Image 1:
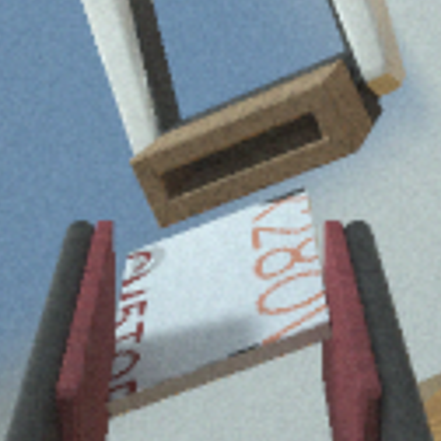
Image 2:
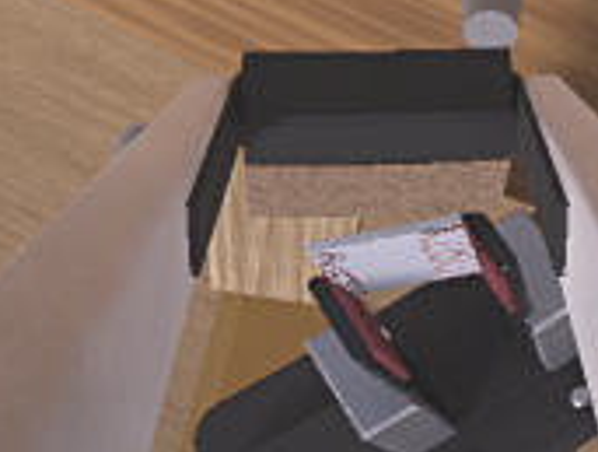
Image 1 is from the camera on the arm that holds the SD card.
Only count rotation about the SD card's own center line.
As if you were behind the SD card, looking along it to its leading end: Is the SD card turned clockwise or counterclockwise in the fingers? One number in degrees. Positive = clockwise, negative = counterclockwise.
-22
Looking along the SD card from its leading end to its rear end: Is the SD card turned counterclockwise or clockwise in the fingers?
clockwise
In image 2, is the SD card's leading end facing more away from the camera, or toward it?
toward
